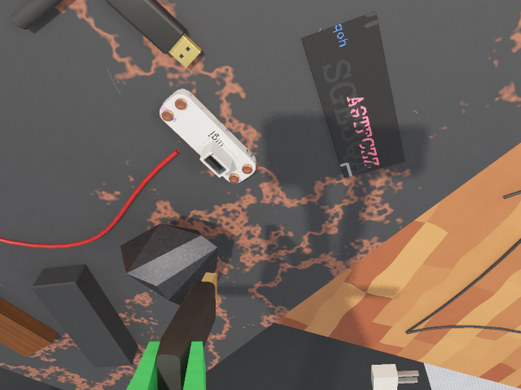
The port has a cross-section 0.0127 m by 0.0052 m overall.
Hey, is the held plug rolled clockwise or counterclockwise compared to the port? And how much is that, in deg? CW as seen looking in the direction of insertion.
40 deg clockwise

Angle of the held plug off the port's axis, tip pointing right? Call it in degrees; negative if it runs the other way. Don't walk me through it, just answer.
9

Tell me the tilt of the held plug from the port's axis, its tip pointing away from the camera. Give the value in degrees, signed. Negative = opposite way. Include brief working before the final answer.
If it were straight, the held plug would be seen about 51° from end-on
It's seen about 29° from end-on
Its rear end leans 51 - 29 = 22° towards the camera, so its tip points away from the camera
Answer: 22

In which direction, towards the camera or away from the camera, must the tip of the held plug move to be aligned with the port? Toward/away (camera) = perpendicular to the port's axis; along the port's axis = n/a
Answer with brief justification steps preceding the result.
Tip at (211,286), port at (215,164)
Gap along the axis ≈ 88.4 mm
Pushed straight in, it lands at (232,164)
Its miss has a component of 3.9 px towards the camera
Scale that way ≈ 1.47 px/mm
Offset = 3.9 / 1.47 = 2.7 mm
Answer: Away
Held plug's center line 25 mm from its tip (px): (195,320)
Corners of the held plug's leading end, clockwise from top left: (205,272), (216,272), (217,300), (206,300)
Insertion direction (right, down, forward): [0.04, -0.60, 0.80]
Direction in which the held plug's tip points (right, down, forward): [0.10, -0.23, 0.97]
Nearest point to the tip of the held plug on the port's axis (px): (186,286)
